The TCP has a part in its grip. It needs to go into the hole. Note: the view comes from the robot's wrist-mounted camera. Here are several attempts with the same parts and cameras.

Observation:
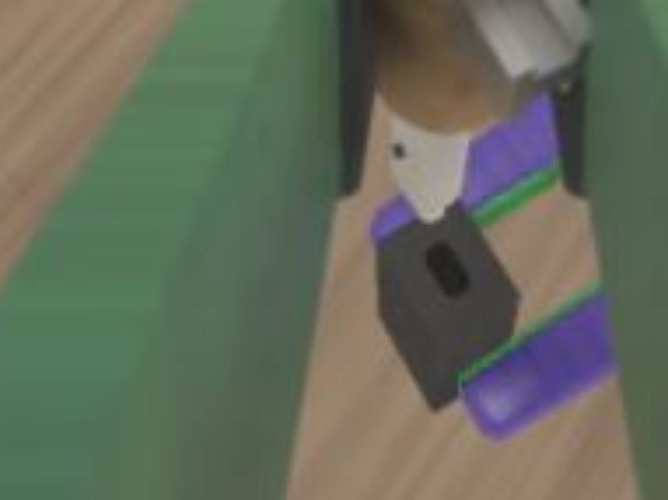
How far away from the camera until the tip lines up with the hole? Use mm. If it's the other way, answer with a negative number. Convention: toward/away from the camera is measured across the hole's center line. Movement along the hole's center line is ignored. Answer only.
-0.9

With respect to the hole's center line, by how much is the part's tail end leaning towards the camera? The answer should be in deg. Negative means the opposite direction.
0
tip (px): (423, 196)
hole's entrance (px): (447, 269)

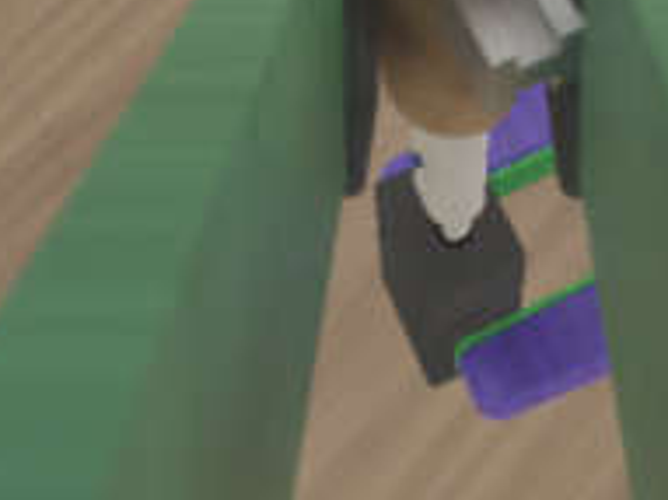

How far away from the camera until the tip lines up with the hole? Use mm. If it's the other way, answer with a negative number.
0.0

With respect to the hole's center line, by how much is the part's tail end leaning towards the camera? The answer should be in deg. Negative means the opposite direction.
0
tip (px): (448, 214)
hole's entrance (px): (448, 219)

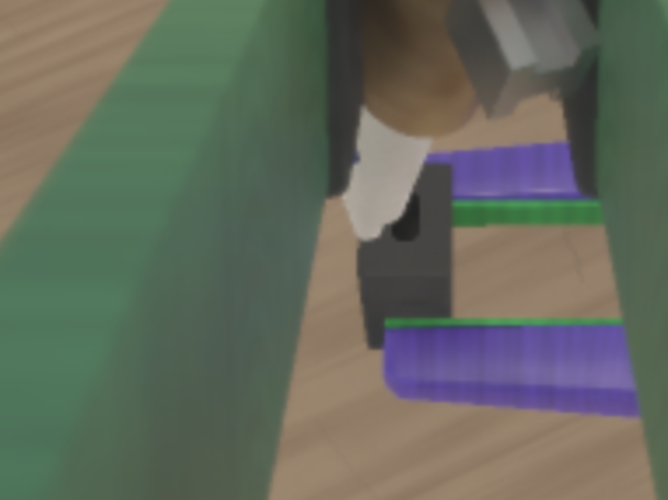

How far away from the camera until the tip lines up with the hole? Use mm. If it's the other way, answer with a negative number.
10.2

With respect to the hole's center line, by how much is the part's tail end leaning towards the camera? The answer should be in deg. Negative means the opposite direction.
2
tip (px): (361, 214)
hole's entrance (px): (405, 216)

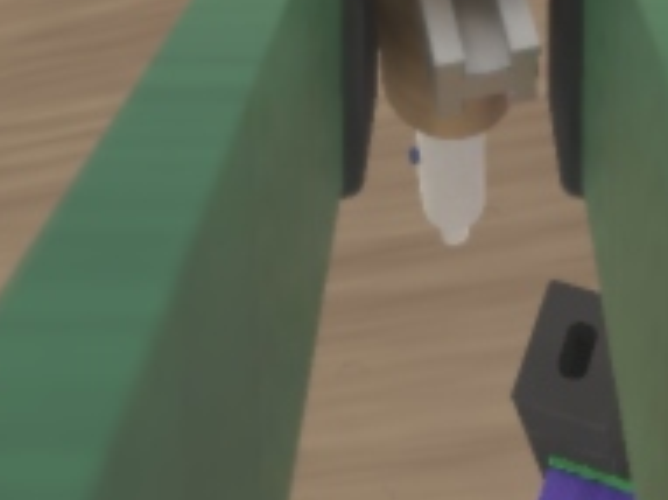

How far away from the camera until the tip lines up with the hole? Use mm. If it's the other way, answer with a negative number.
-5.9

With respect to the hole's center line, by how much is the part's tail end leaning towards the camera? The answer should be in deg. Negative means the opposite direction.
7
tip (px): (451, 218)
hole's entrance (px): (577, 350)
